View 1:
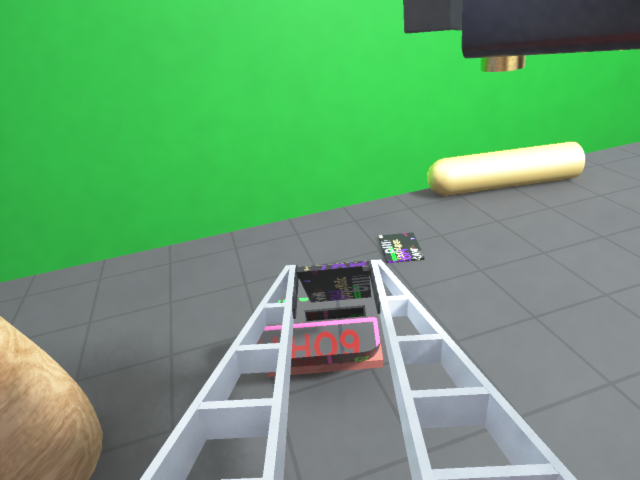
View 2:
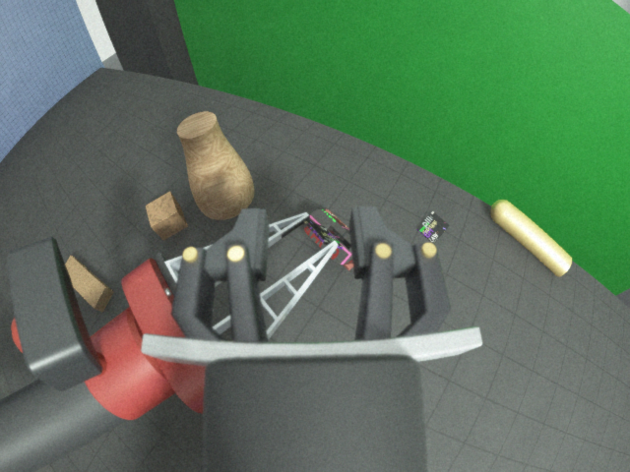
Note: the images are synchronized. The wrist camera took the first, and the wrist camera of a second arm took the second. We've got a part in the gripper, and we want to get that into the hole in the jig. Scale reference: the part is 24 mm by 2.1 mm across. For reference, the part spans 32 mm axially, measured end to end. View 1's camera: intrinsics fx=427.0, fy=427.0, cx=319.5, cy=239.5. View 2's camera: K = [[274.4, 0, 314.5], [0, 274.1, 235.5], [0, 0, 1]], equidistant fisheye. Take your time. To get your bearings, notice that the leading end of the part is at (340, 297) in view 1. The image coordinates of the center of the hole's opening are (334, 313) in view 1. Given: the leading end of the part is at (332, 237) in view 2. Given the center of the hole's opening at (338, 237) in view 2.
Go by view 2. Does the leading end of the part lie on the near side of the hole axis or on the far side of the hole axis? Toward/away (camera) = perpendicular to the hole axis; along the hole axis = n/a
Near side

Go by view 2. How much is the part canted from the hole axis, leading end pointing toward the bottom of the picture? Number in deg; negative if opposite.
+2

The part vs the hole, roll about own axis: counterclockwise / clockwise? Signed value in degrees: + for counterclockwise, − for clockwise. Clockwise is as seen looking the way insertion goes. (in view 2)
-2

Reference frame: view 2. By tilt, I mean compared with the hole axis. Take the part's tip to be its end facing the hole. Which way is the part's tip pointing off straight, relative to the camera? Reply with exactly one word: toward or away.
toward

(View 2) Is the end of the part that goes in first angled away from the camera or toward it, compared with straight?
toward
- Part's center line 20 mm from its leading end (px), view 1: (335, 279)
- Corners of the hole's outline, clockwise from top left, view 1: (304, 311), (363, 306), (364, 315), (305, 320)
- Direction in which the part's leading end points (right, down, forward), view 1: [0.13, 0.44, 0.89]
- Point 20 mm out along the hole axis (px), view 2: (330, 234)
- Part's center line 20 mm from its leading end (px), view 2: (321, 233)
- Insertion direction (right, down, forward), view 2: [0.40, 0.09, 0.91]
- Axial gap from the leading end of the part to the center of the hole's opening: 21 mm
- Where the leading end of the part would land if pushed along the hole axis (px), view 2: (341, 239)
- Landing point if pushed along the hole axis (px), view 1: (341, 313)
